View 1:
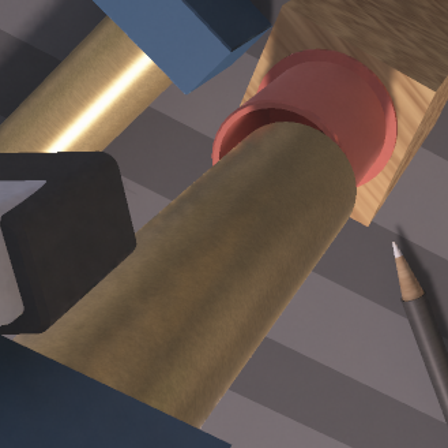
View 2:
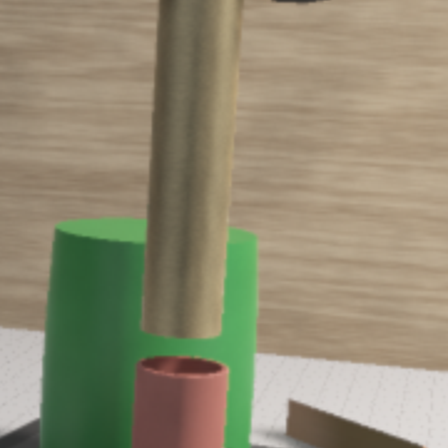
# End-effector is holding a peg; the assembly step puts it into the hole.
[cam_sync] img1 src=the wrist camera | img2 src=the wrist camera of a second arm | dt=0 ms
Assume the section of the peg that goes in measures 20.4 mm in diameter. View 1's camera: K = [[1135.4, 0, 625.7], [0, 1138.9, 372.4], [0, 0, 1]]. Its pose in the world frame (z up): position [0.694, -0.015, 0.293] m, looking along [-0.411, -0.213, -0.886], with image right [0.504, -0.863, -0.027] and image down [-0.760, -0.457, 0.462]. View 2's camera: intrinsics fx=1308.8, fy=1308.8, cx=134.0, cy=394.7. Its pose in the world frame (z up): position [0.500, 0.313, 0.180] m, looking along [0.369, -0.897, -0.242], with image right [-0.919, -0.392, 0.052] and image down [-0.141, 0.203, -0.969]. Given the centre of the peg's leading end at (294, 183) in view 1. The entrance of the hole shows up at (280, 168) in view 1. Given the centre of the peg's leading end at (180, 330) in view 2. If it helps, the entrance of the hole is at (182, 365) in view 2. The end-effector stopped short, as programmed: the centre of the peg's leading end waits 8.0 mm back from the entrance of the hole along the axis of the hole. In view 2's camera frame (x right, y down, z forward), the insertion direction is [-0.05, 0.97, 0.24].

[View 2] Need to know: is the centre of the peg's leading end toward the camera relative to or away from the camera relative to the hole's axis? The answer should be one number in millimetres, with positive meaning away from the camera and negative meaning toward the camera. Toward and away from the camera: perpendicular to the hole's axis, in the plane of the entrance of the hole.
5
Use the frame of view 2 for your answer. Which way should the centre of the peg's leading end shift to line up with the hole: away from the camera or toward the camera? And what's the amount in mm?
5 mm toward
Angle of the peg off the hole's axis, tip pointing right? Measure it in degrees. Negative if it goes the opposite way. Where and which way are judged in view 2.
0
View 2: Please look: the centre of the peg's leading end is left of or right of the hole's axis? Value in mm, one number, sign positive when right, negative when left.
-1
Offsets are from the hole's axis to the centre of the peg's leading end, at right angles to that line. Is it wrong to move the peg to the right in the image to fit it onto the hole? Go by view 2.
No
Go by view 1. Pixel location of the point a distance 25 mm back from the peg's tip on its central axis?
(244, 238)
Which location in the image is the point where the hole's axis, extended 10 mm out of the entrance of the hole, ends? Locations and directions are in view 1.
(262, 187)
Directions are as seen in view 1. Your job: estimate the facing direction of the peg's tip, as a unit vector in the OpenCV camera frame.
[0.03, -0.46, 0.89]
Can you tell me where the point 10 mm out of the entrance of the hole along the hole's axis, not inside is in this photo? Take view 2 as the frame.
(184, 326)
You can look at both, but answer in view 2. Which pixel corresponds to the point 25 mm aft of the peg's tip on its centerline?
(186, 232)
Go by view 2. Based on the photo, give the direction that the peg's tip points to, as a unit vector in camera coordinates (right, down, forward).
[-0.05, 0.97, 0.24]
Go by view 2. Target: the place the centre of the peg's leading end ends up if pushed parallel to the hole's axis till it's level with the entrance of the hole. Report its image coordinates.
(178, 361)
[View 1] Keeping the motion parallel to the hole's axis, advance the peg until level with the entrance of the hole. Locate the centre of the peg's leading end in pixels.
(307, 168)
